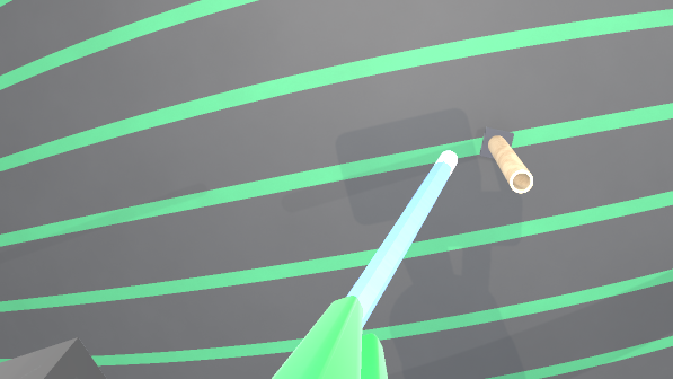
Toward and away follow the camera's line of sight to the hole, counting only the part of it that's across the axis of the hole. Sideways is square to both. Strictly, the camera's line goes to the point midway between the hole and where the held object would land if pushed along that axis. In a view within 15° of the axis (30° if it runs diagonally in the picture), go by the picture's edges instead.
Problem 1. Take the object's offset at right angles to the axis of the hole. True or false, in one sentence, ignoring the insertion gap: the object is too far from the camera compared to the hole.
False, it is not too far from the camera.
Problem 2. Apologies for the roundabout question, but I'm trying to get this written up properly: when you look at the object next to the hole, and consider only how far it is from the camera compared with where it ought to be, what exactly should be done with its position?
Move it farther from the camera
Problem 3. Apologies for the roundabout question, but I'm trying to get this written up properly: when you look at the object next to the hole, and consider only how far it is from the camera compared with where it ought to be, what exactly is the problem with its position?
It's too close to the camera
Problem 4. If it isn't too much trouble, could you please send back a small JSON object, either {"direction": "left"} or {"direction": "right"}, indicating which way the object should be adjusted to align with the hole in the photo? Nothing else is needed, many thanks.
{"direction": "right"}
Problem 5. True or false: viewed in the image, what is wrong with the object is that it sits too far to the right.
False
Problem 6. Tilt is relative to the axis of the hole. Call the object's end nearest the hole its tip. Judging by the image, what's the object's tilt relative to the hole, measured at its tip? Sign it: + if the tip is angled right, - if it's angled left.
17°
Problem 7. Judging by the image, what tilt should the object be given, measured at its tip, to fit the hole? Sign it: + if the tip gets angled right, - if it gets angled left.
-17°
